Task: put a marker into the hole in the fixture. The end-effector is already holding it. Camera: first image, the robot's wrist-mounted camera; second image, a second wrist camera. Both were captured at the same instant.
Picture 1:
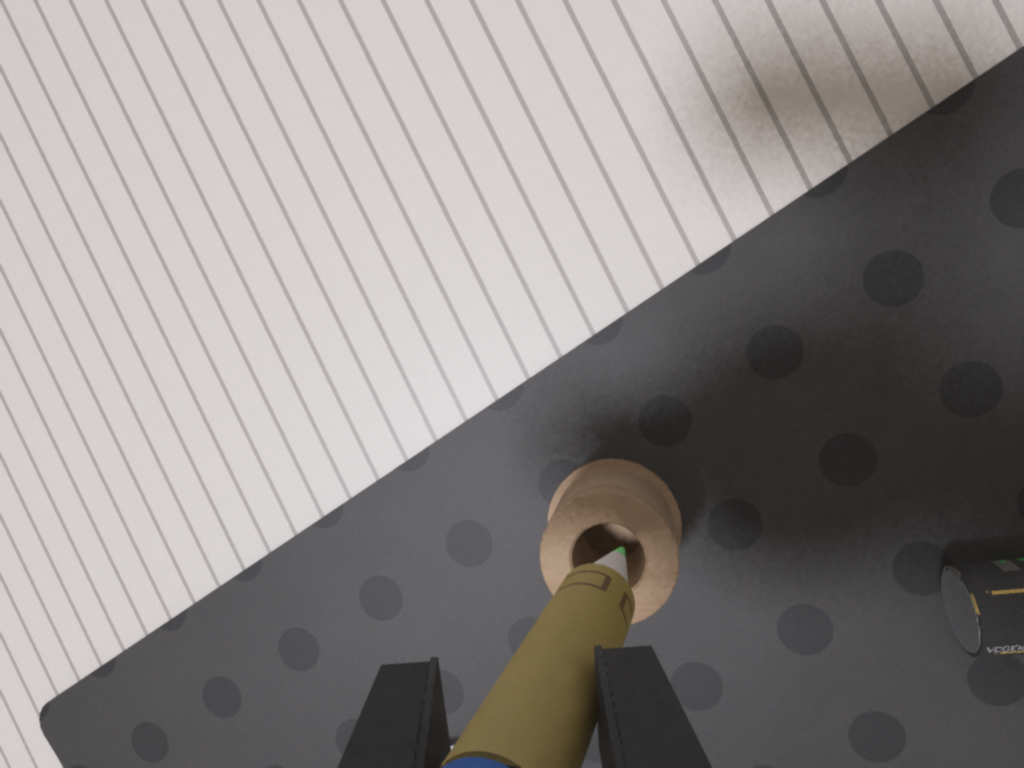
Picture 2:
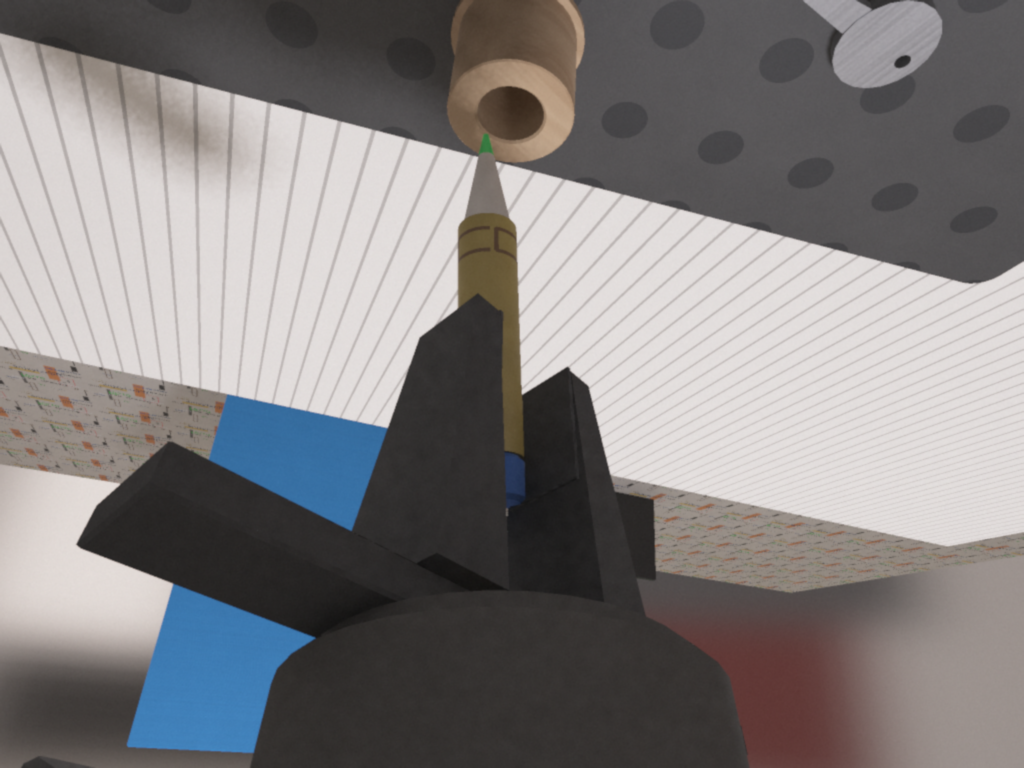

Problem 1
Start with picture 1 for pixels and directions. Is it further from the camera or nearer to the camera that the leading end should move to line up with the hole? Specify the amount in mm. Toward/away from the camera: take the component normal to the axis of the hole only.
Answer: Further, 5 mm

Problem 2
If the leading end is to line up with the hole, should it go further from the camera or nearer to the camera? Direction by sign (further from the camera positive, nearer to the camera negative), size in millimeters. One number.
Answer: 5

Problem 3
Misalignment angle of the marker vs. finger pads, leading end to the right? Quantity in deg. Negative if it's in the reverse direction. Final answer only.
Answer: 18

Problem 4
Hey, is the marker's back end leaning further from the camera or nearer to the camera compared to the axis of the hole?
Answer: Further

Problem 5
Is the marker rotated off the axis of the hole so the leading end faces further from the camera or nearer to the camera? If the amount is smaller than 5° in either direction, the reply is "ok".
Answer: ok

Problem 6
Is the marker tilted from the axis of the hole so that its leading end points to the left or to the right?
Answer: Right

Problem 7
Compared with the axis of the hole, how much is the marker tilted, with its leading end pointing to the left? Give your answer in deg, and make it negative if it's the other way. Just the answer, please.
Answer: -7
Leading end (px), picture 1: (621, 550)
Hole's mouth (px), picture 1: (608, 559)
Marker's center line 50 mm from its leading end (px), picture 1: (568, 658)
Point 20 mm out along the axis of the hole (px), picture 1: (602, 593)
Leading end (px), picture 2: (485, 135)
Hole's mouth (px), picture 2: (510, 116)
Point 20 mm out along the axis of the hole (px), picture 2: (504, 175)
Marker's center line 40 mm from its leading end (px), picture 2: (487, 274)
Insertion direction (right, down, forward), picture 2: [0.07, -0.90, 0.44]
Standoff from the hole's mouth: 6 mm
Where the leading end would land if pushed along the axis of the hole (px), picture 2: (488, 116)
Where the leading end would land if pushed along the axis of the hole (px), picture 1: (622, 540)

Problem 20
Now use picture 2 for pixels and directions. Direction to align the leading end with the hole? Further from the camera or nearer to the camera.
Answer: Nearer

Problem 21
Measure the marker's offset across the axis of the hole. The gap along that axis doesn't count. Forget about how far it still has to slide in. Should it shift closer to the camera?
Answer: Yes
